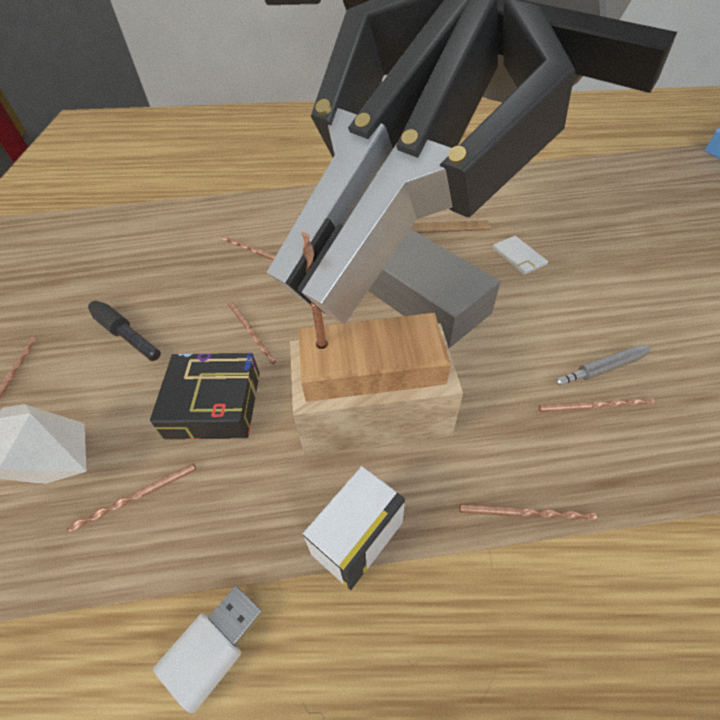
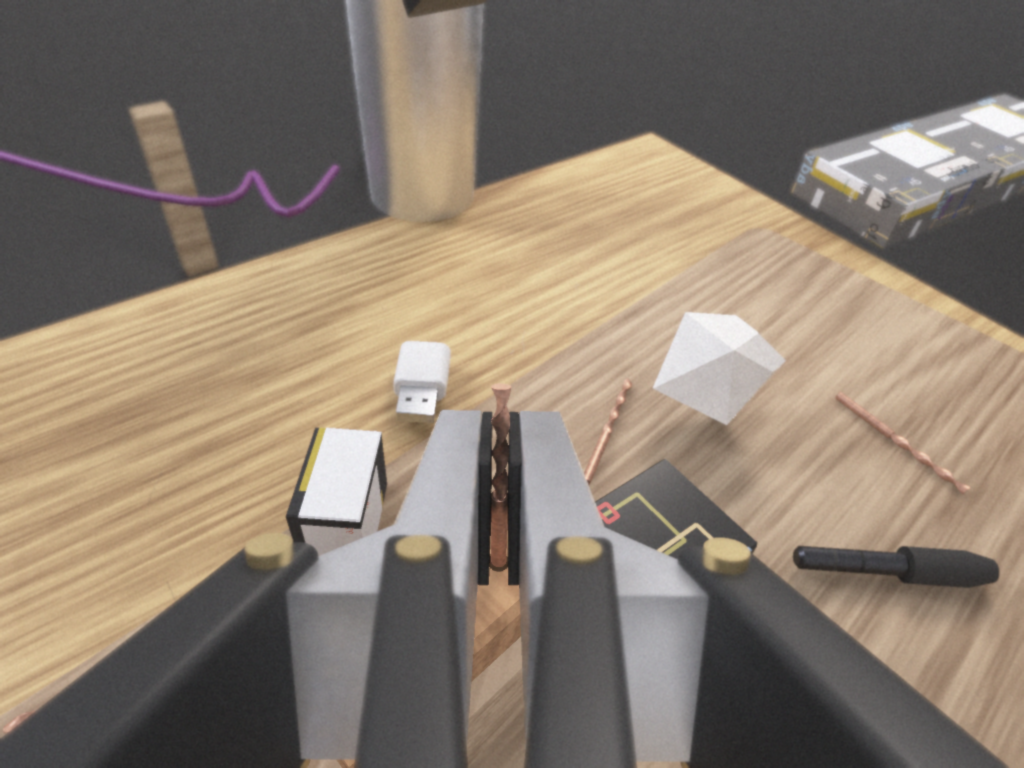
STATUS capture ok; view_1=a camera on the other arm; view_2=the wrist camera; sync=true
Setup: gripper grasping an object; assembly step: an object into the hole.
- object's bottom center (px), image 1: (322, 343)
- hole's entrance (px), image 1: (321, 344)
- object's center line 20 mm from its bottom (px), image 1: (316, 305)
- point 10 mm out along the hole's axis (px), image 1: (318, 324)
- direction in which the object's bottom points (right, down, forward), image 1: [0.03, 0.58, 0.82]
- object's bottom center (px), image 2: (498, 561)
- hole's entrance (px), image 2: (498, 561)
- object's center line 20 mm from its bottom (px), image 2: (499, 500)
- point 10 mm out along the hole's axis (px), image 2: (501, 533)
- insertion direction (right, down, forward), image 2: [-0.06, 0.71, 0.71]
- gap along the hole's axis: 0.2 mm
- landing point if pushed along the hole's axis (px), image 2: (498, 561)
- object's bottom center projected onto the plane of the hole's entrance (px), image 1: (322, 343)
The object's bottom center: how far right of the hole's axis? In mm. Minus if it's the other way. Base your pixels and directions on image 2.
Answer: 0.0
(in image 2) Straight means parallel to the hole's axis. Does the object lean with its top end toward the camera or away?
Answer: away
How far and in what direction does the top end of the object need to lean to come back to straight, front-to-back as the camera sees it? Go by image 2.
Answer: 2° toward the camera
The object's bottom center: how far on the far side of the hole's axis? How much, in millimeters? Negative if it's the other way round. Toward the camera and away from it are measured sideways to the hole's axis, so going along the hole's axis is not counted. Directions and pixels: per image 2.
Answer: -0.1
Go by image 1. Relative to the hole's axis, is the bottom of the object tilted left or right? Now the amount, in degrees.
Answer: 0 deg
